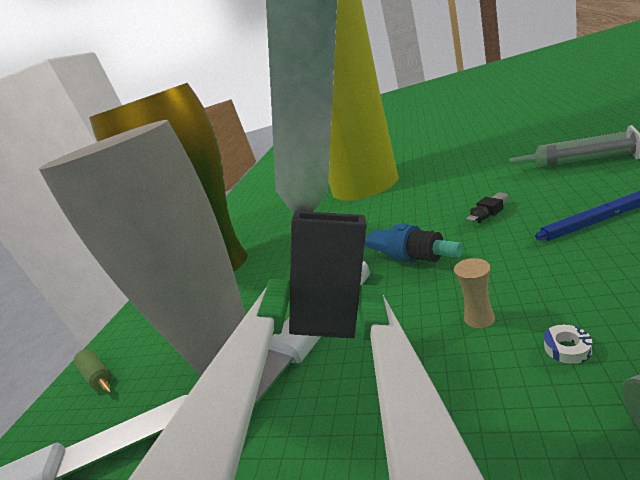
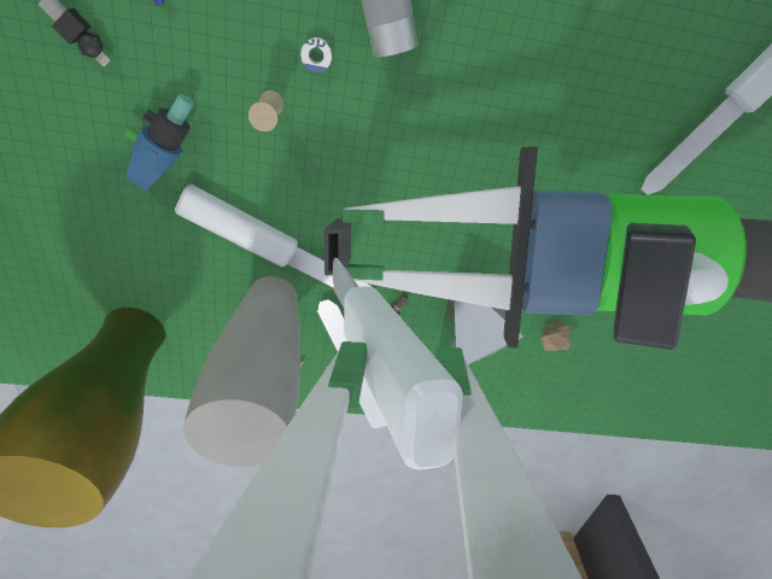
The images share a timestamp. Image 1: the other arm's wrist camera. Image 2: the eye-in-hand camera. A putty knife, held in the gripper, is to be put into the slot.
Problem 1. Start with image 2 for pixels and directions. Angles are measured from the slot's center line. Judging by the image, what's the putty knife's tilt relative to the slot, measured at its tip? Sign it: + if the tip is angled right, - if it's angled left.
-16°
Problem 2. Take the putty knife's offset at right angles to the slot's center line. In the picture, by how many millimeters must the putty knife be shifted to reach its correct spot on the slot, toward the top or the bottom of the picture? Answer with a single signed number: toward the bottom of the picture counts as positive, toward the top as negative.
-9.4 mm
